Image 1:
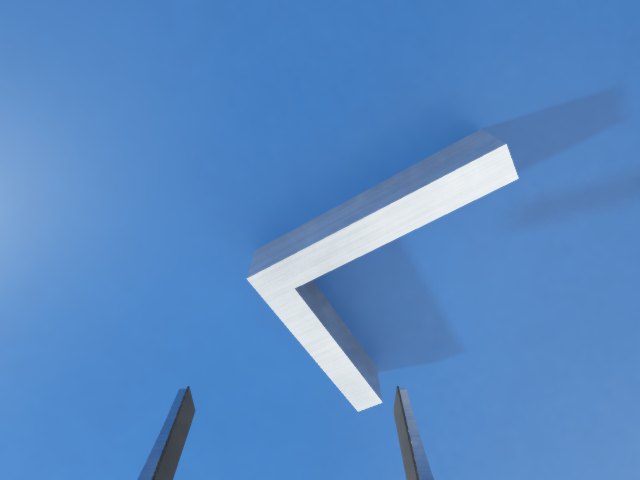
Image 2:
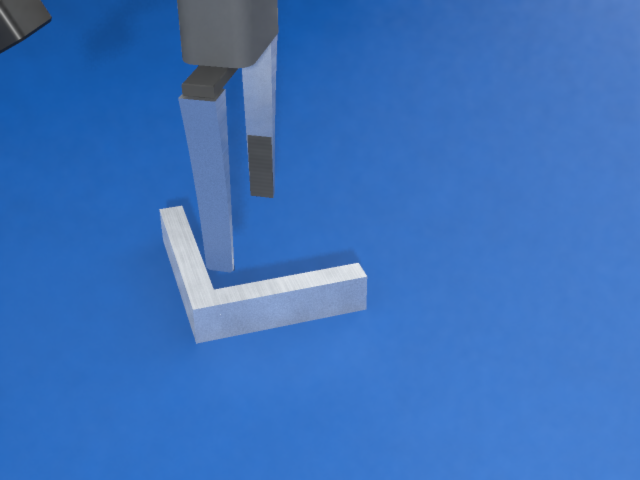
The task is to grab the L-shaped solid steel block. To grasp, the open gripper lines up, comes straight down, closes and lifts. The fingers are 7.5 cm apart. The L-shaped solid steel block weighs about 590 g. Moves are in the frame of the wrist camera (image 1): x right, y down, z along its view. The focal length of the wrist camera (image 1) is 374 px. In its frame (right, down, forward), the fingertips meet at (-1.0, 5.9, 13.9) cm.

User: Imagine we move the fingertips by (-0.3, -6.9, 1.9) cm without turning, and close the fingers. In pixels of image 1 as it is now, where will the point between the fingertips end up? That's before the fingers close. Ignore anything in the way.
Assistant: (288, 215)

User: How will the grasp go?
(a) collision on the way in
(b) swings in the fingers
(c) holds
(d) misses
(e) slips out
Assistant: a
